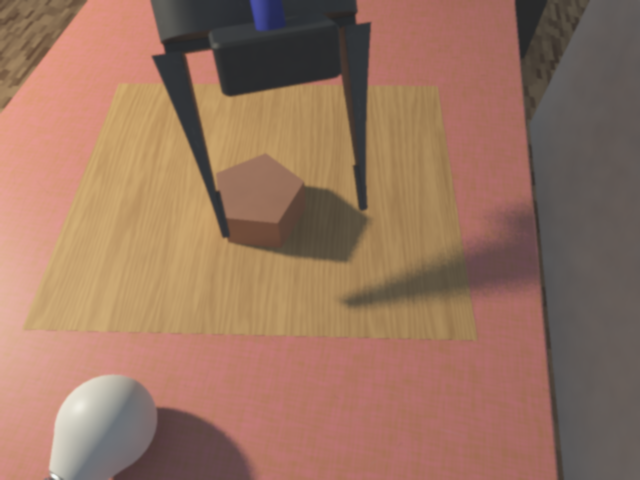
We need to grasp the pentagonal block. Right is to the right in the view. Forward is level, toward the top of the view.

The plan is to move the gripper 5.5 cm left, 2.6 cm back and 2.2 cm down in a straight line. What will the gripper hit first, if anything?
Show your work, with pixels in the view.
Path of the gripper's tip: (295, 222) to (216, 273)
Height above the table: 5.3 cm to 3.0 cm
Nothing is in the way.
Answer: Nothing
